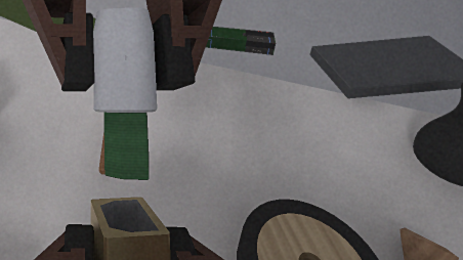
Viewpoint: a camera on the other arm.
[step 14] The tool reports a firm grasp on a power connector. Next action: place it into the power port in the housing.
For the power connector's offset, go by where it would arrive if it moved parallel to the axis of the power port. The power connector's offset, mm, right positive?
0.9 mm
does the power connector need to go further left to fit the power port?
yes
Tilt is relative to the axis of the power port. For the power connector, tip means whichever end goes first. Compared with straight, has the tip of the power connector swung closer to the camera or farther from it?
closer
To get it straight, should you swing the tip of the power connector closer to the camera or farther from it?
farther
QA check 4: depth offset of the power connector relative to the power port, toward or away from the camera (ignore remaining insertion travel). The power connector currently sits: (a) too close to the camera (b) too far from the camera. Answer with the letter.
a
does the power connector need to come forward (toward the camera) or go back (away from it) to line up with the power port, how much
back, 2.2 mm
